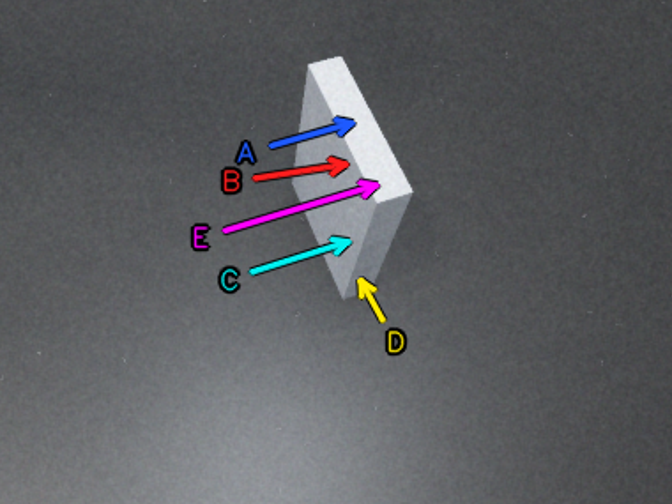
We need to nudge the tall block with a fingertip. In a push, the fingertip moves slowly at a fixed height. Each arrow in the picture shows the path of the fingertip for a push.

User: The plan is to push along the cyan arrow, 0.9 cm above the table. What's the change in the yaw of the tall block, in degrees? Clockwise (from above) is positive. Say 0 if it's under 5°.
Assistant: -23

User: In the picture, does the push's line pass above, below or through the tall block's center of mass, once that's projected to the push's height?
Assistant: Below it

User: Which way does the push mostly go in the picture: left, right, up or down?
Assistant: right
